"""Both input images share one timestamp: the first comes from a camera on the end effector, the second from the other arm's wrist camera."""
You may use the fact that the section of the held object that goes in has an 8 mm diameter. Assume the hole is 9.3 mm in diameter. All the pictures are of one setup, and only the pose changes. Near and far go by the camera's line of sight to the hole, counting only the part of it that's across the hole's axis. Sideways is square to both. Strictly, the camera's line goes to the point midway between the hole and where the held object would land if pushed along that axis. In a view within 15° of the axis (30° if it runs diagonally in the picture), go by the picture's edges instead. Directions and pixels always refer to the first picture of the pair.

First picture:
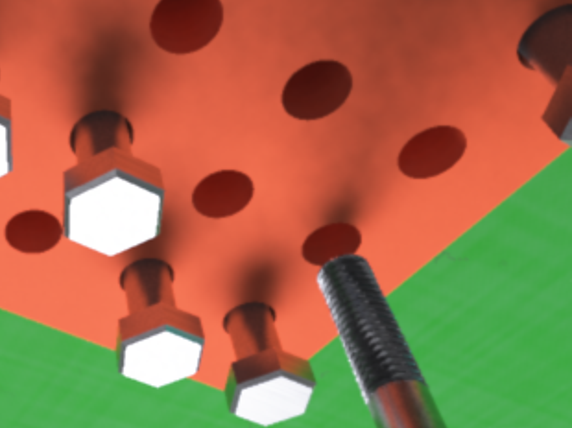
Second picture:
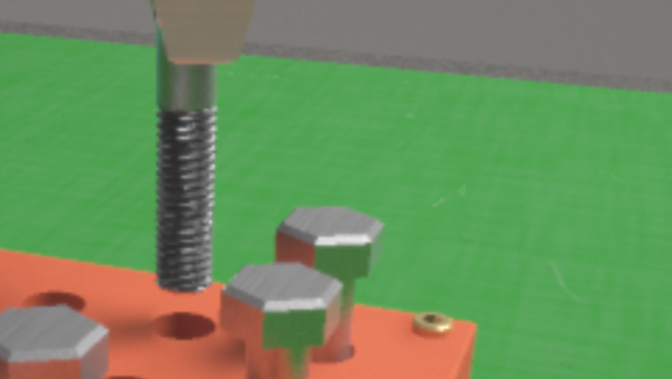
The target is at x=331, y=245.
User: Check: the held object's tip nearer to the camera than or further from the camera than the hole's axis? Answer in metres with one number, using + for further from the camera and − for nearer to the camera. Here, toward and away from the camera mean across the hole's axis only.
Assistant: 0.0000
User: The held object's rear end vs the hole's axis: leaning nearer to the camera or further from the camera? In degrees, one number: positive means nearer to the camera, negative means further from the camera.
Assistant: 0
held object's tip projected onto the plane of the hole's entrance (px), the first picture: x=331, y=245

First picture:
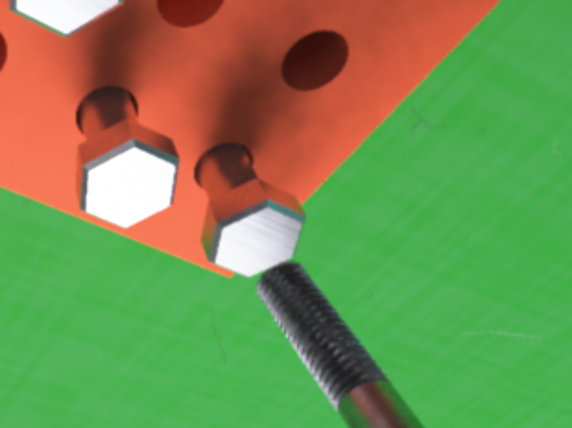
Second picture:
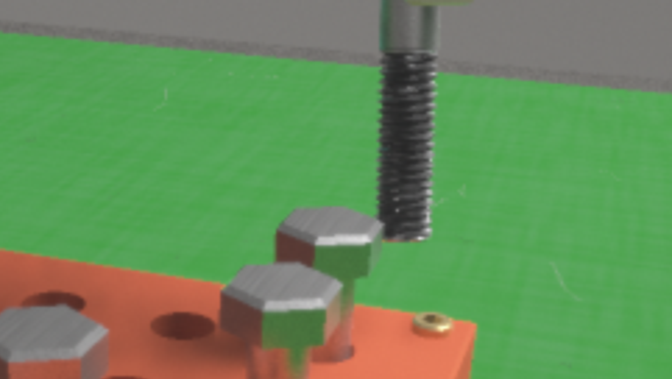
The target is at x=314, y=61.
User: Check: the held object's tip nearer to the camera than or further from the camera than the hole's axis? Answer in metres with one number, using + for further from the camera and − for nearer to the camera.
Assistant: 0.0235
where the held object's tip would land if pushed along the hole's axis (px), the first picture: x=255, y=228

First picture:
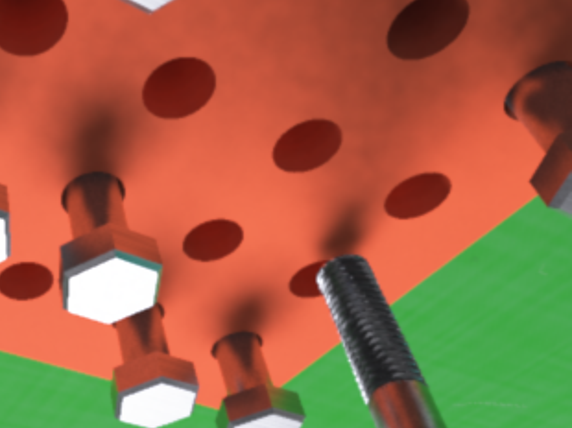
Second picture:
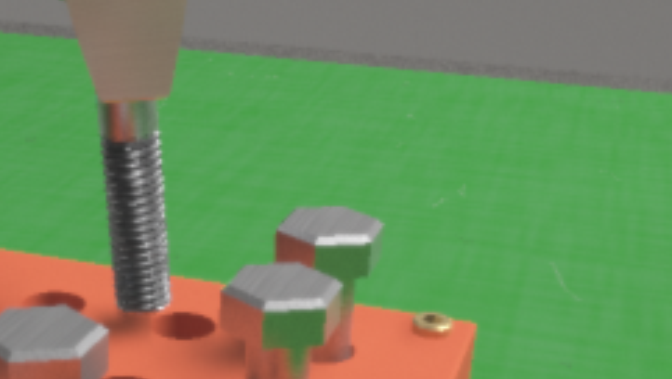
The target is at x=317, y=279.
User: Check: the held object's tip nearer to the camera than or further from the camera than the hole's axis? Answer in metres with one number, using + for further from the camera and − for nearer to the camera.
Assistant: -0.0040
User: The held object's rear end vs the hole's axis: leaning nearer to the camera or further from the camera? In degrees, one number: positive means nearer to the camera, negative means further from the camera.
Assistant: 6
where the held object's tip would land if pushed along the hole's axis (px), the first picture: x=336, y=256

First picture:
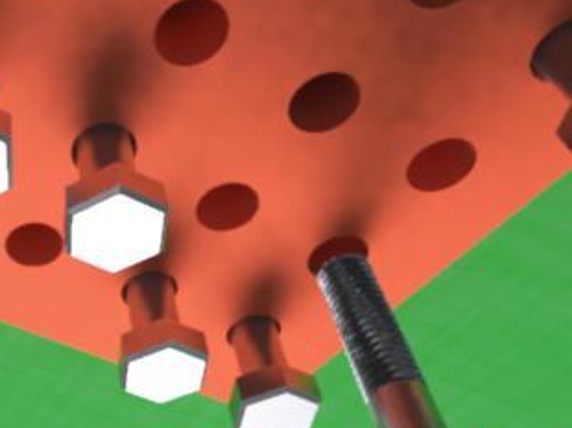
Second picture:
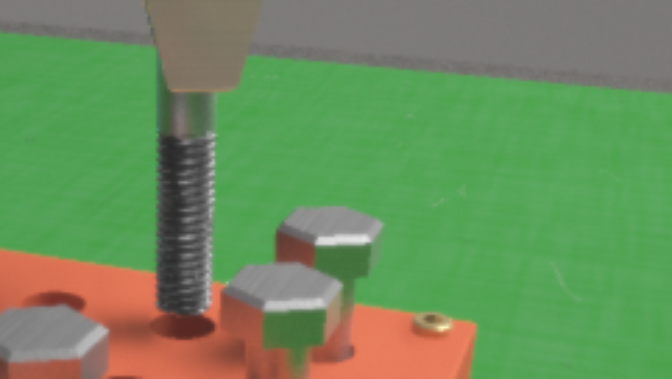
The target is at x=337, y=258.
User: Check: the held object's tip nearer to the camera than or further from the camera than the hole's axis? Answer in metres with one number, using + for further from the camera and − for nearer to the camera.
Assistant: 0.0000
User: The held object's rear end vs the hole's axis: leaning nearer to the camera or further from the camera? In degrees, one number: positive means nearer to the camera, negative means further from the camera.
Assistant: 0
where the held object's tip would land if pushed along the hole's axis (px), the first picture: x=337, y=258

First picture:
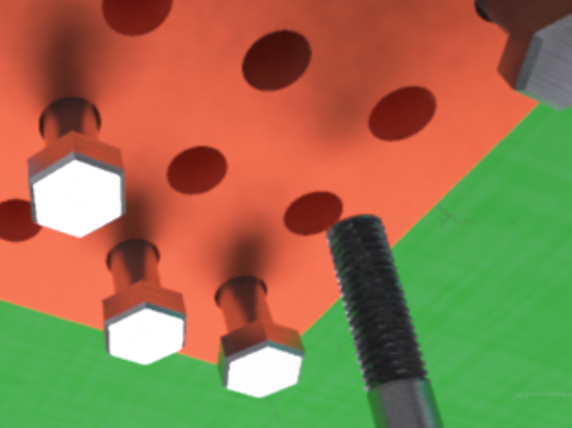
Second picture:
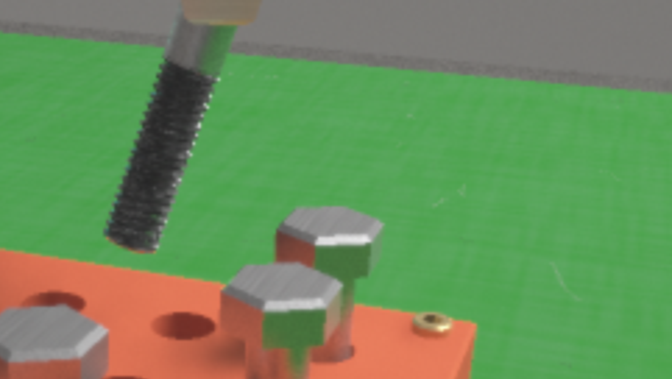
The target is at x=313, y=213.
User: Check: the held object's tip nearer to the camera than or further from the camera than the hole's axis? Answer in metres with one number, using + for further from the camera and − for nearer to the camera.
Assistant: -0.0059
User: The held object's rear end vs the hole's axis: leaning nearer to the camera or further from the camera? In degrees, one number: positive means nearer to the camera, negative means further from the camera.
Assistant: -17
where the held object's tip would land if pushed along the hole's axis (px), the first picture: x=329, y=176

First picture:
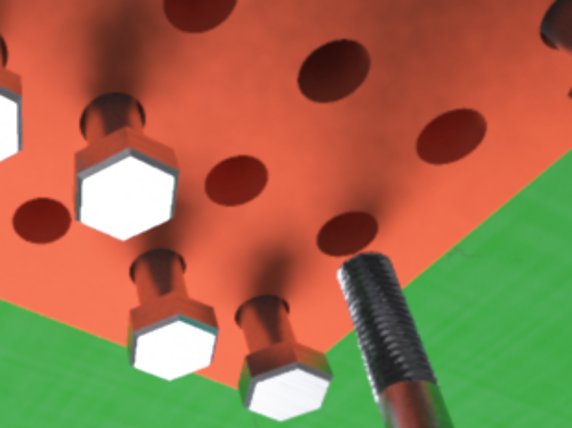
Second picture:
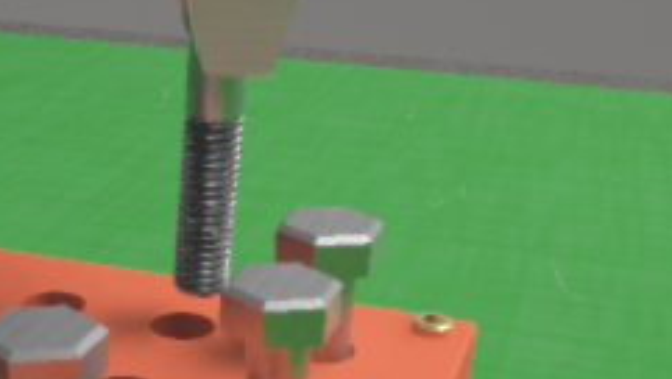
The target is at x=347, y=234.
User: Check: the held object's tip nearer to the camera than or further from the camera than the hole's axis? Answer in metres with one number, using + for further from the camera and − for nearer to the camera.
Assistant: 0.0032
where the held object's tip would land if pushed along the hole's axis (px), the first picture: x=354, y=247
